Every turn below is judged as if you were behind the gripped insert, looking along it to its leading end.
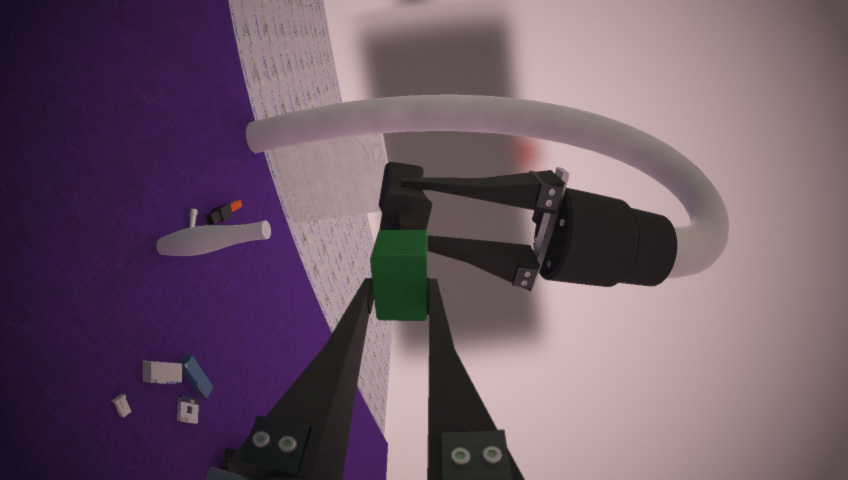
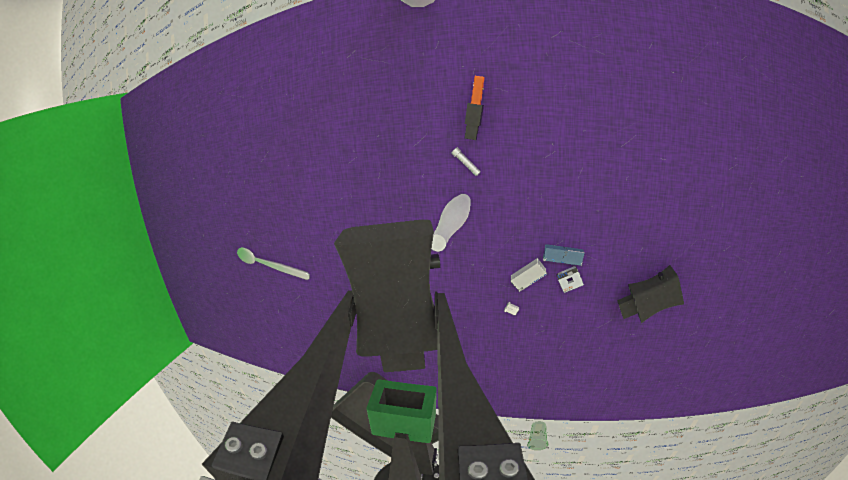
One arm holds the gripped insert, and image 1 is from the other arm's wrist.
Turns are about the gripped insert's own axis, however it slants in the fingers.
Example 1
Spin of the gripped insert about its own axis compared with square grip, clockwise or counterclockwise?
Counterclockwise
